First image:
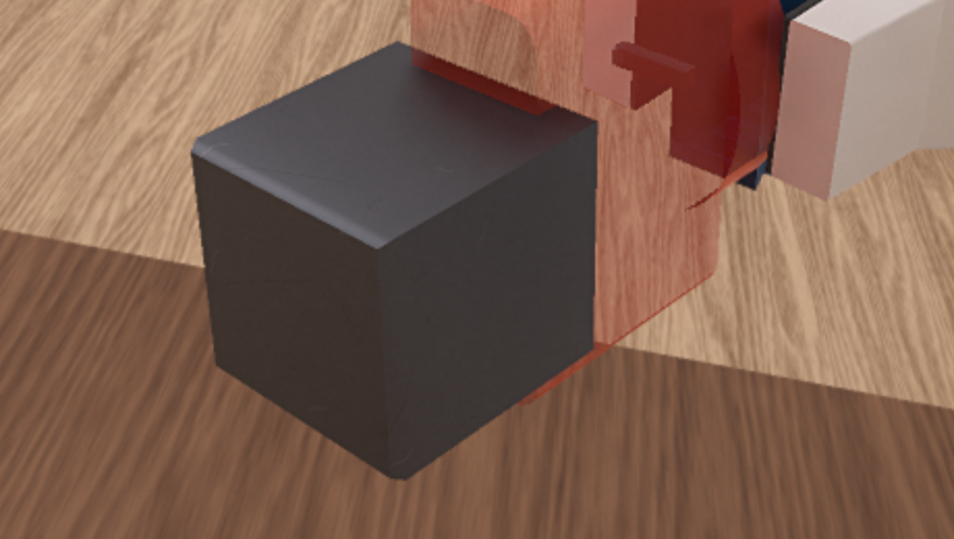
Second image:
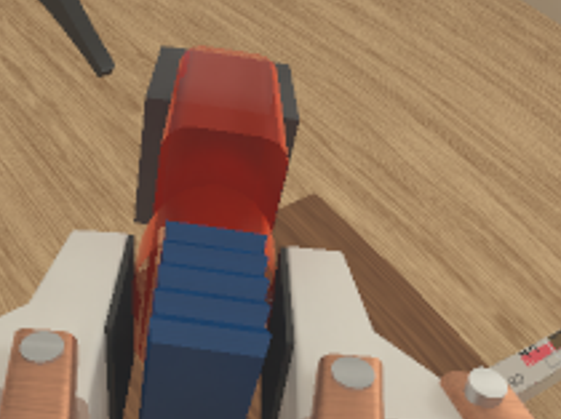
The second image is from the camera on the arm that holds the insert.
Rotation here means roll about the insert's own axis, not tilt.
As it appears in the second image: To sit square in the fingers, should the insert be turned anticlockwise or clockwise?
Anticlockwise
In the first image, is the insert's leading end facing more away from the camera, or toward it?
Toward
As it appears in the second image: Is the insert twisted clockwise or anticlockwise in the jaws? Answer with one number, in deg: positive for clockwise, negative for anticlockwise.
4
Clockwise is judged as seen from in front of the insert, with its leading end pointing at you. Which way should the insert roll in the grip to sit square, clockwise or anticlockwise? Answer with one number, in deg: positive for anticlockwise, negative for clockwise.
-4
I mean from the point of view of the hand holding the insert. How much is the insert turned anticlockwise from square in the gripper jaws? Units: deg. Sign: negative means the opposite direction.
-4
